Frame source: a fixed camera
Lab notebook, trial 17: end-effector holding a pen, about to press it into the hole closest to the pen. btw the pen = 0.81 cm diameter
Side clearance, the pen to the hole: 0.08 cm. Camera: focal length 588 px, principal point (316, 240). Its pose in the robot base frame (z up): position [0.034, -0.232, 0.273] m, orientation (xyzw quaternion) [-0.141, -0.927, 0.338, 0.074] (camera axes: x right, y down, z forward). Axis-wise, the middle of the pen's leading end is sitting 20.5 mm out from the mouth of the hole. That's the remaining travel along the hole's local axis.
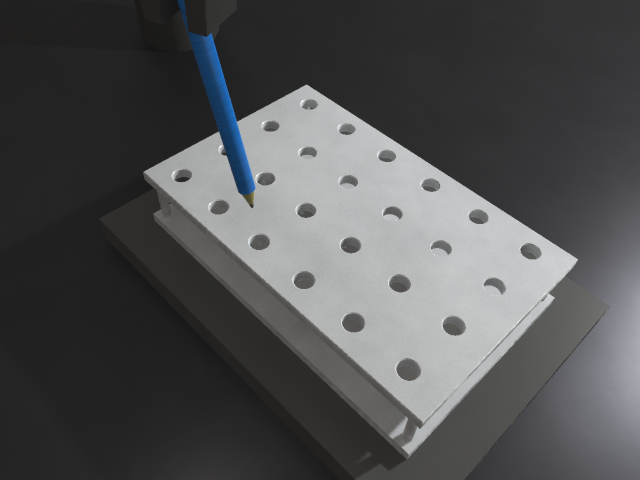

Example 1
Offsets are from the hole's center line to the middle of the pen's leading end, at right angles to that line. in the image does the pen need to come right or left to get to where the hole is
right

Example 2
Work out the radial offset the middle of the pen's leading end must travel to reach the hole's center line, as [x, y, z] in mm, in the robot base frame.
[-1.6, 3.7, 0.0]

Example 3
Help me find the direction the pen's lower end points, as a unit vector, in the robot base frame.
[-0.16, 0.13, -0.98]

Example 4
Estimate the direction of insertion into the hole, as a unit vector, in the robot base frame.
[0.00, 0.00, -1.00]

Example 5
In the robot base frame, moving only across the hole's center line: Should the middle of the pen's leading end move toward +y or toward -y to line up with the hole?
+y

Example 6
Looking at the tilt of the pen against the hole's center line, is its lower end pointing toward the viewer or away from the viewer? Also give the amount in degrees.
5° toward

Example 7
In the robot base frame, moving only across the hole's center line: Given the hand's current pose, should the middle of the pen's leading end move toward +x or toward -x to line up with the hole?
-x

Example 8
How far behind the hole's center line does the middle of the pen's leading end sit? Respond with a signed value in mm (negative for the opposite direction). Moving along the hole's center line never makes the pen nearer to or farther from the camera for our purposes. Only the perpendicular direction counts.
3.3

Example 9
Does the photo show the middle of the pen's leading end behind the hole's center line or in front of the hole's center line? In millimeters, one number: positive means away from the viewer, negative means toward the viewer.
3.3

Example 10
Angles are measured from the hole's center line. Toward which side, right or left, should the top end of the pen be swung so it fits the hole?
right

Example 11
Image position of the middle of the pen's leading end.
(252, 207)

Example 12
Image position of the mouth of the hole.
(259, 241)

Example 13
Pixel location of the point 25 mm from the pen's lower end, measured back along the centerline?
(239, 164)

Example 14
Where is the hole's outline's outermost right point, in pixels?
(269, 241)

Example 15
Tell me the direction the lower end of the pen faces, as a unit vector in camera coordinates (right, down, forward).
[0.15, 0.70, 0.70]

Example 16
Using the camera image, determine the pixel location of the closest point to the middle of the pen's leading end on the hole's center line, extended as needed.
(257, 212)

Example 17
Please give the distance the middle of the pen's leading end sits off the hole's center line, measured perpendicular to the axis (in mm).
4.0
